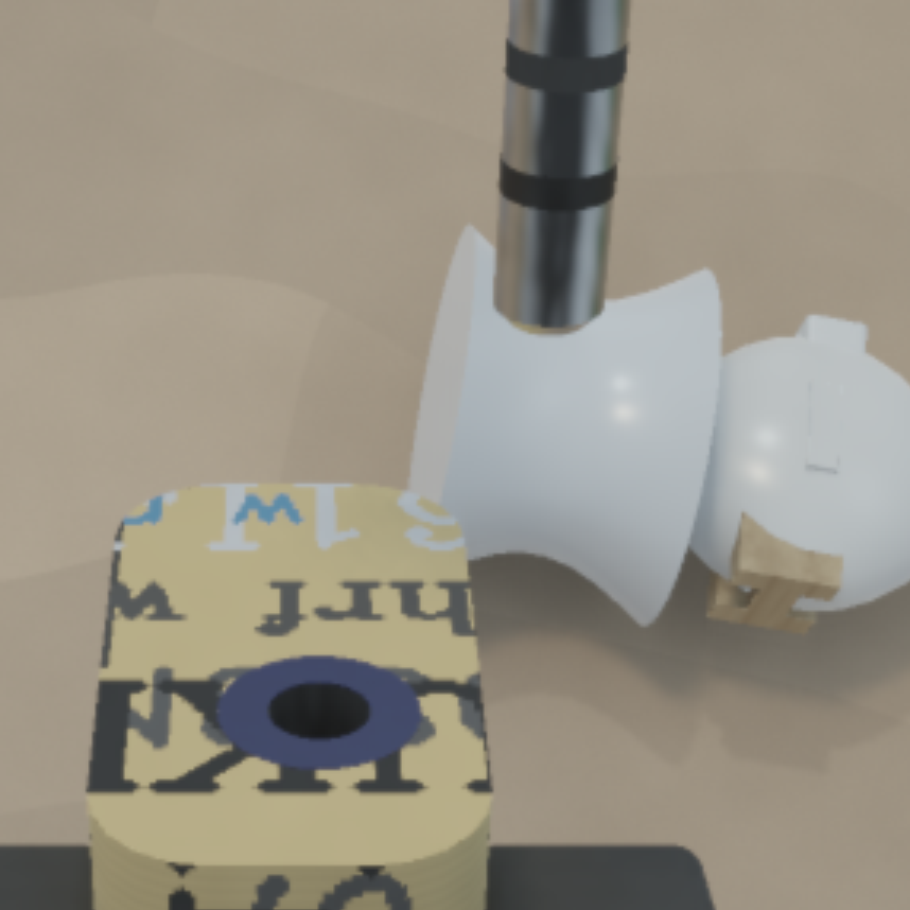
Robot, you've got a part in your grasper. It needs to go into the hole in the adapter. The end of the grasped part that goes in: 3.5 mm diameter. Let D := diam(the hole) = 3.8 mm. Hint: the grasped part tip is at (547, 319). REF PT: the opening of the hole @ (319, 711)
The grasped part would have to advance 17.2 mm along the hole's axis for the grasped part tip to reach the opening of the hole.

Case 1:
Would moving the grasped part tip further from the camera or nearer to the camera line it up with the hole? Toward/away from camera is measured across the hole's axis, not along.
Further

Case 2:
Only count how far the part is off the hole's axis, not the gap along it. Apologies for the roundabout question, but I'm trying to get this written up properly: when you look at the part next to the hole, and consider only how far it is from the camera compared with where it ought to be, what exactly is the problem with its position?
It's too close to the camera
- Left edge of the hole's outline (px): (267, 709)
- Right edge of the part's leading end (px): (586, 320)
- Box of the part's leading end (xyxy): [508, 302, 586, 335]
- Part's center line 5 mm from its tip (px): (558, 162)
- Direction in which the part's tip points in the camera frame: [0.00, 0.77, 0.63]
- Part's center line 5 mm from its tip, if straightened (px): (558, 162)
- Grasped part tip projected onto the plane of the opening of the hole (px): (514, 769)
